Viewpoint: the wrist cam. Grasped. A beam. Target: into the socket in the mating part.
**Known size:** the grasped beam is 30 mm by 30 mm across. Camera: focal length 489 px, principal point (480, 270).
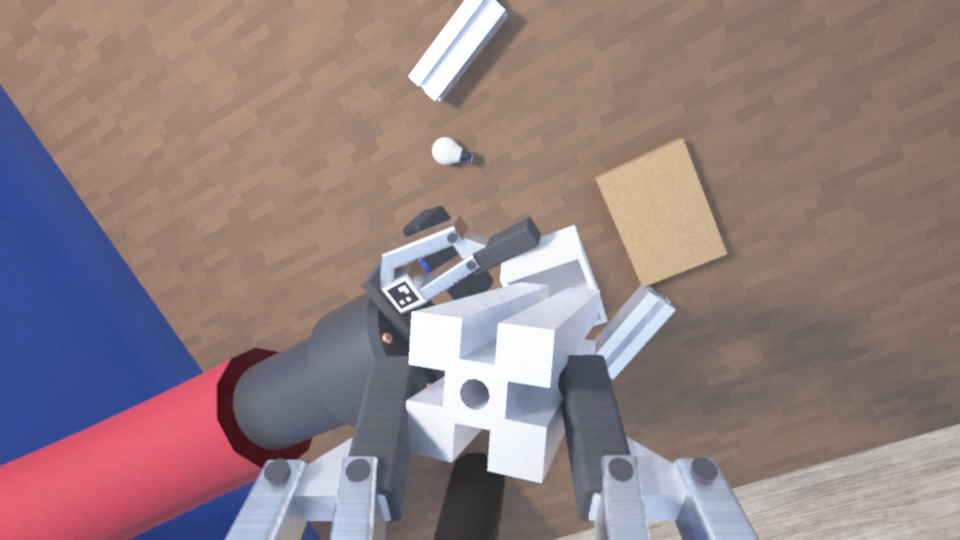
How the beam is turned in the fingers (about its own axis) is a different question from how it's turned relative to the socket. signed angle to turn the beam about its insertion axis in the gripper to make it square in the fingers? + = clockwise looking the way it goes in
-5.0°
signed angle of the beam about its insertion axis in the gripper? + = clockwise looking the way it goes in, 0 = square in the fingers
+5.0°
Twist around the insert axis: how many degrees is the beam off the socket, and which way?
22.5°, clockwise
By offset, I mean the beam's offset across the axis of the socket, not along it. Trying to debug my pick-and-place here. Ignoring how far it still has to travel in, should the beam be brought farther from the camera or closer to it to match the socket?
Farther
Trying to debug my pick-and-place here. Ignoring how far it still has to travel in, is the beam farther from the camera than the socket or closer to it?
Closer
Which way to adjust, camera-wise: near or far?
Far.
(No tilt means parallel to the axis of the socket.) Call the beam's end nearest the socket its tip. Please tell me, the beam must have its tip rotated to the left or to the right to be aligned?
To the left.
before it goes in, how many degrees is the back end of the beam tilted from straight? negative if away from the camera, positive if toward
+26.1°
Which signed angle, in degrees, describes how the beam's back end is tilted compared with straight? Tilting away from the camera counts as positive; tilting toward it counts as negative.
-26.1°
